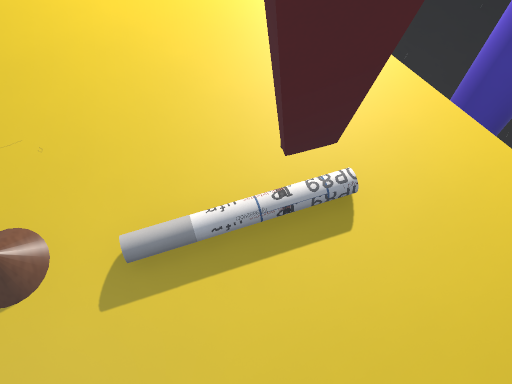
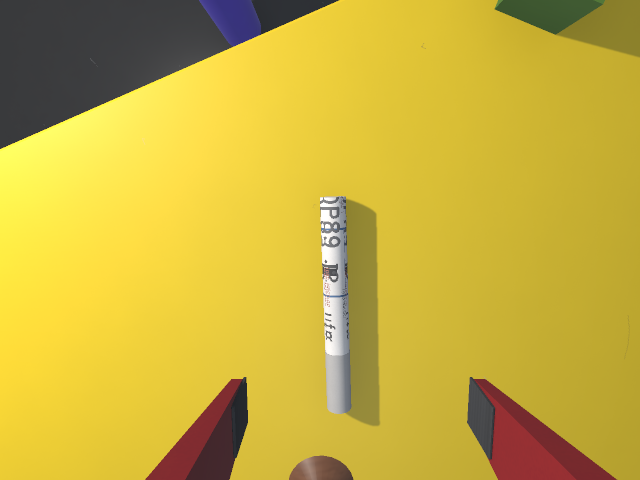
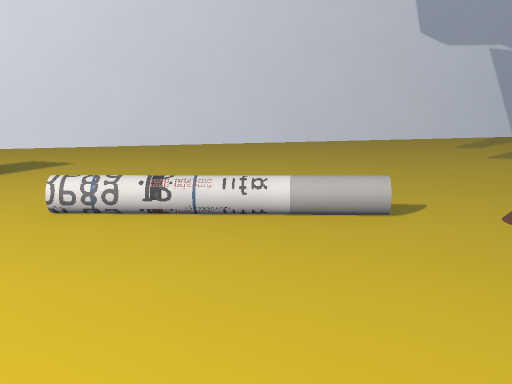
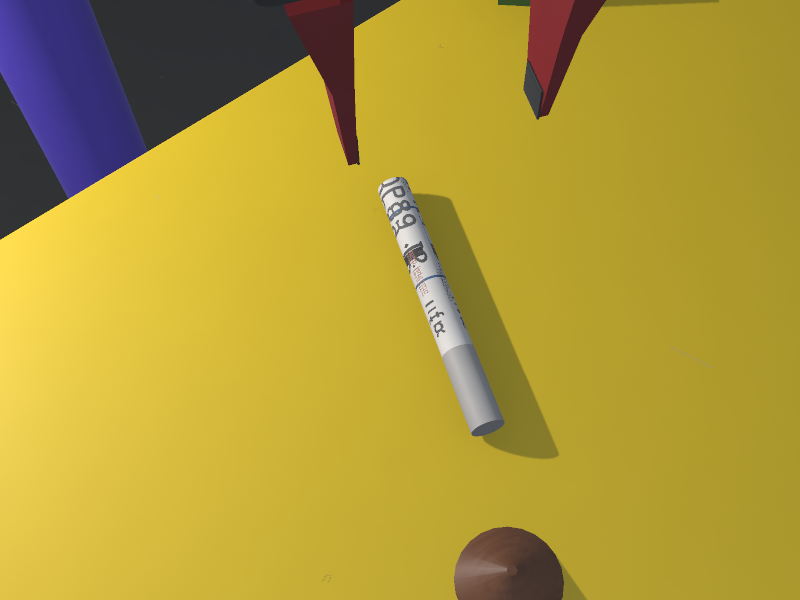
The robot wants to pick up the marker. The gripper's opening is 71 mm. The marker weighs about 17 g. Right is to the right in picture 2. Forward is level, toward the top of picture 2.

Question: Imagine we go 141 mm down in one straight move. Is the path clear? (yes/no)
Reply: no
